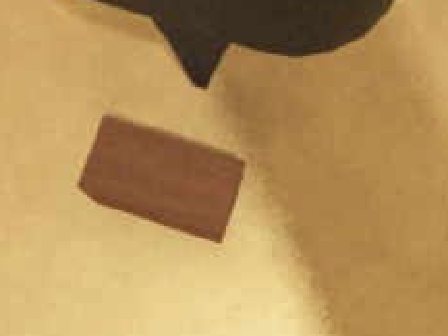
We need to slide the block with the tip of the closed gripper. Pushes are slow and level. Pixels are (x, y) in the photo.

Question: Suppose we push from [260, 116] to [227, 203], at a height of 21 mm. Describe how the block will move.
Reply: It slides, and turns clockwise by about 35° (seen from above).

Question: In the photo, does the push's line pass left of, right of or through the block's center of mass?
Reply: Right of it

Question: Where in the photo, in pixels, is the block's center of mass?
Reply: [165, 183]

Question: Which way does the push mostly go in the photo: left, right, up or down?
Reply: down
